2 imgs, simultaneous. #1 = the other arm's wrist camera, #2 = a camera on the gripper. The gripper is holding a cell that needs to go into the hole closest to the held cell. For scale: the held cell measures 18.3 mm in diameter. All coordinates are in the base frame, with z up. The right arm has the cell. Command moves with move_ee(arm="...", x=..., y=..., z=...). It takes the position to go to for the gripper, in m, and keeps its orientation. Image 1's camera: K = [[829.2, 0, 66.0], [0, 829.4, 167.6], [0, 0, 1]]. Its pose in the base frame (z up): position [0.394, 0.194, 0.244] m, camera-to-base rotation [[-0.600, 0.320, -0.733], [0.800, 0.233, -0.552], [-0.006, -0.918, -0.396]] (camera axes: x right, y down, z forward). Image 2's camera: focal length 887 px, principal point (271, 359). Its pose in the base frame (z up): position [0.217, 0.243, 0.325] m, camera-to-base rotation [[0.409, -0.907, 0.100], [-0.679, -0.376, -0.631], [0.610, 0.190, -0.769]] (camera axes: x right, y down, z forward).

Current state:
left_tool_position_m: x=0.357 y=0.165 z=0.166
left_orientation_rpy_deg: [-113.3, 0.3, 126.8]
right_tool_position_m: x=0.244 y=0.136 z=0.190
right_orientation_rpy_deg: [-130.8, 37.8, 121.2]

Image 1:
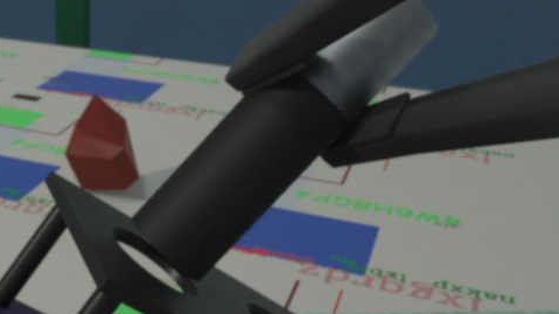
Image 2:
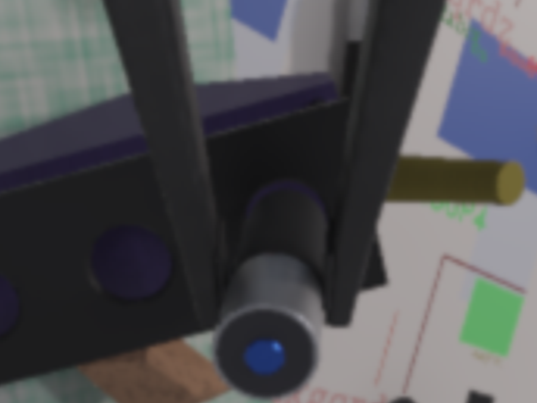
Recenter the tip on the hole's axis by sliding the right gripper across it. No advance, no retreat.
move_ee(arm="right", x=0.244, y=0.136, z=0.190)
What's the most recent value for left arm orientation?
[-113.3, 0.3, 126.8]
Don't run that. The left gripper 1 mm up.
move_ee(arm="left", x=0.357, y=0.165, z=0.167)
